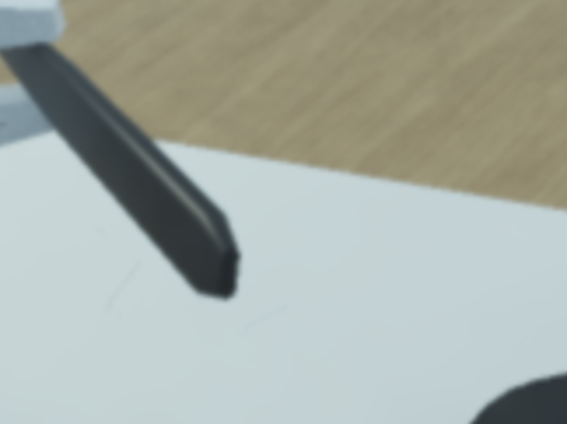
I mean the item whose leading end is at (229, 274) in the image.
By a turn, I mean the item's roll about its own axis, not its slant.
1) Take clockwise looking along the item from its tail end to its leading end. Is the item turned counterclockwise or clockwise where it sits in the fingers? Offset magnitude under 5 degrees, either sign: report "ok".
counterclockwise
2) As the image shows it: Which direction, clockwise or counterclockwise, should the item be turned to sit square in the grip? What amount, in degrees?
14 degrees counterclockwise
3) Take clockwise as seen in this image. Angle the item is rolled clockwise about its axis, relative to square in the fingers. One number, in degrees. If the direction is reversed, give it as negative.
14
